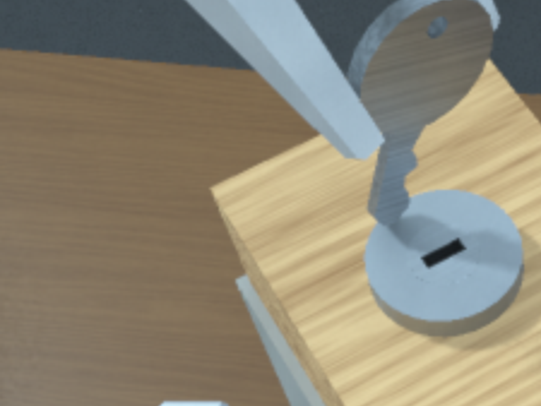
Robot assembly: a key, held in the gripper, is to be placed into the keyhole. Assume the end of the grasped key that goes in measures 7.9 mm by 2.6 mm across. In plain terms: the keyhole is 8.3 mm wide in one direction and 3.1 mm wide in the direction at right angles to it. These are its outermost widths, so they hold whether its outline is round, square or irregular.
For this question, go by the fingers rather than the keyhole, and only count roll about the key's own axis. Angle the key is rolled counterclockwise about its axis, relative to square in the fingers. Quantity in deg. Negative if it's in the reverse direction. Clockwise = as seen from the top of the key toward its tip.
-16
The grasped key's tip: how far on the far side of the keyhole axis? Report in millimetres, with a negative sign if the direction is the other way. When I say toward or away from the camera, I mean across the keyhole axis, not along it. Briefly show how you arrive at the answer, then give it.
Tip at x=385, y=219, keyhole at x=443, y=253
Gap along the axis ≈ 1.4 mm
Pushed straight in, it lands at x=386, y=224
Its miss has a component of 38.8 px farther from the camera
Scale that way ≈ 4.37 px/mm
Offset = 38.8 / 4.37 = 8.9 mm
Answer: 8.9
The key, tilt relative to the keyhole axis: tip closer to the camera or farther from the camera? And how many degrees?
closer, 7 deg
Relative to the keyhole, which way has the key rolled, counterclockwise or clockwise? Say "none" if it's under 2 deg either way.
counterclockwise
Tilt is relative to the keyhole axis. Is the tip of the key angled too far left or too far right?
Too far left
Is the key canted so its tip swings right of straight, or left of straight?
Left
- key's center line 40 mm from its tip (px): x=425, y=43
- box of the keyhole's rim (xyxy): [420, 237, 466, 269]
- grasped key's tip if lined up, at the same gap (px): x=442, y=248
